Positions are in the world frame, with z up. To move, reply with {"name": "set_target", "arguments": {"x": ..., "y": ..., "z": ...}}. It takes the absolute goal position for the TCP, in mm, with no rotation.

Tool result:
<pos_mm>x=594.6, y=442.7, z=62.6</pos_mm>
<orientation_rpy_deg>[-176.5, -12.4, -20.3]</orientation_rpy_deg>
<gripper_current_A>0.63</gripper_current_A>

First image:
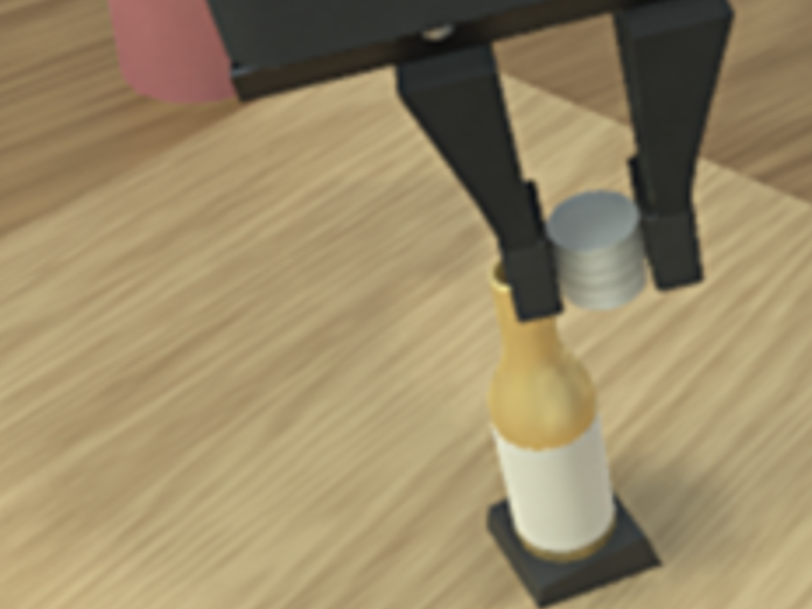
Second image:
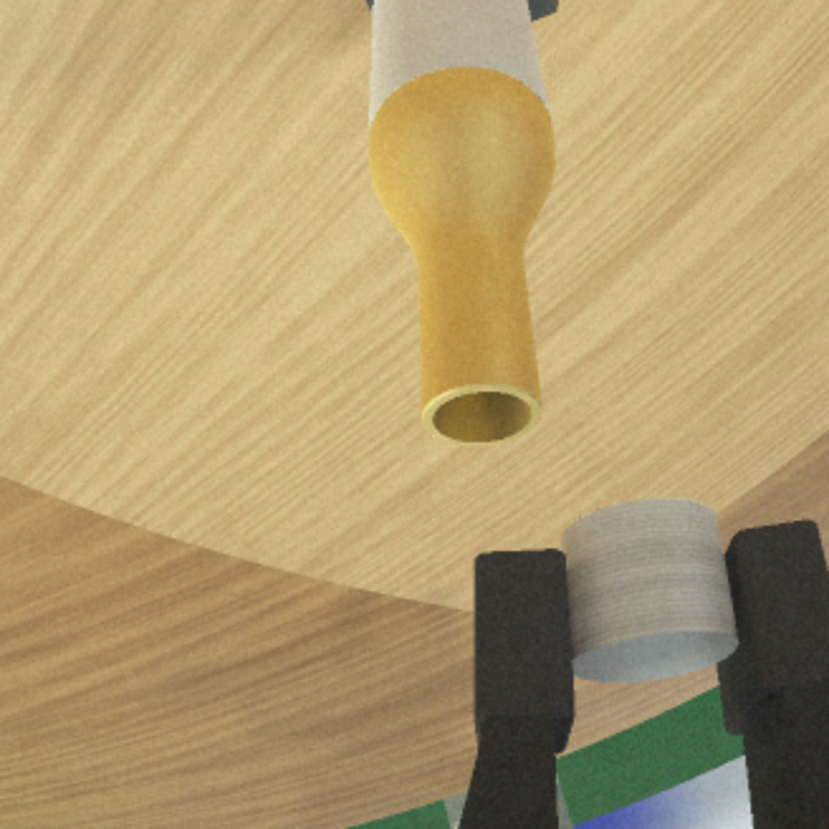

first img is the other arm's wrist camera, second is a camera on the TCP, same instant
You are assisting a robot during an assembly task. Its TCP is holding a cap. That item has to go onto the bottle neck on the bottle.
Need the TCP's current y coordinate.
442.7 mm
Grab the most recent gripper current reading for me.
0.63 A
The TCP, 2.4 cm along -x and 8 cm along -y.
{"name": "set_target", "arguments": {"x": 570.6, "y": 362.7, "z": 62.6}}
